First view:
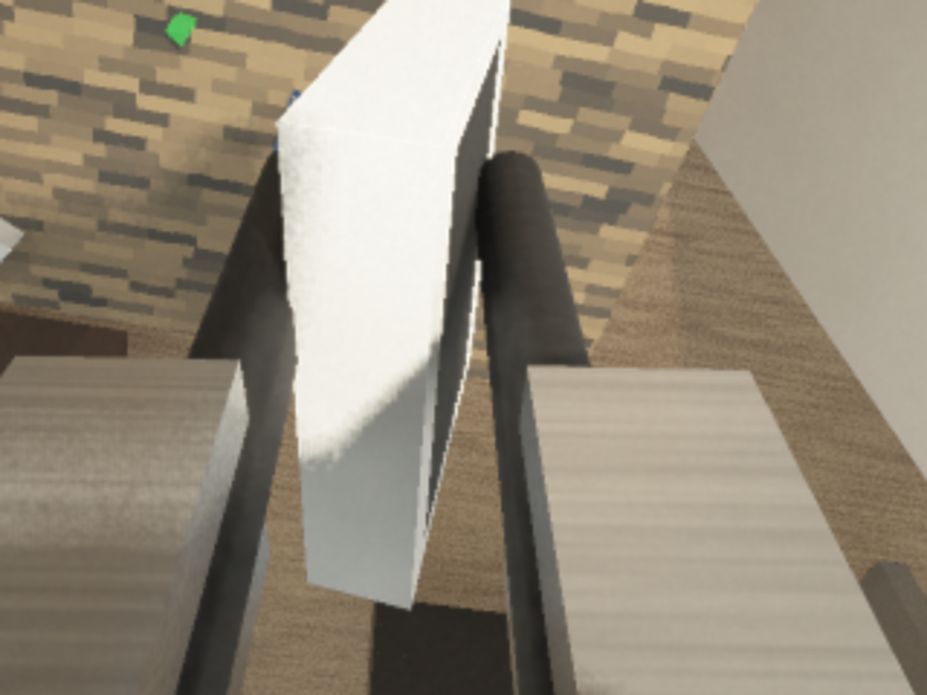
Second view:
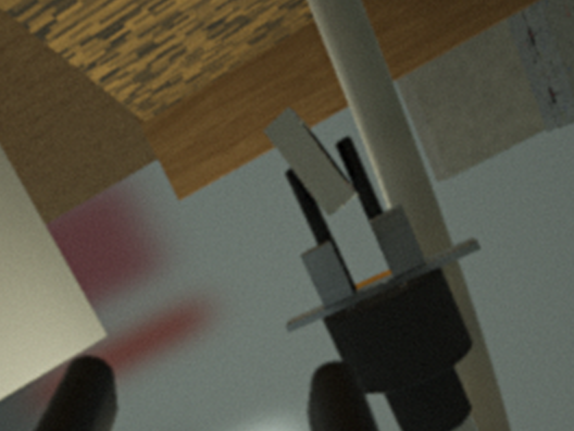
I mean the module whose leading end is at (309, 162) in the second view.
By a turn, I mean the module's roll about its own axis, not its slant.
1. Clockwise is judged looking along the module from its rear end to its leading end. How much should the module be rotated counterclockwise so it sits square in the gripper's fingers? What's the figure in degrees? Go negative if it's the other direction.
12
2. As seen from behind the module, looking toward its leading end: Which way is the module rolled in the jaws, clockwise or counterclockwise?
clockwise
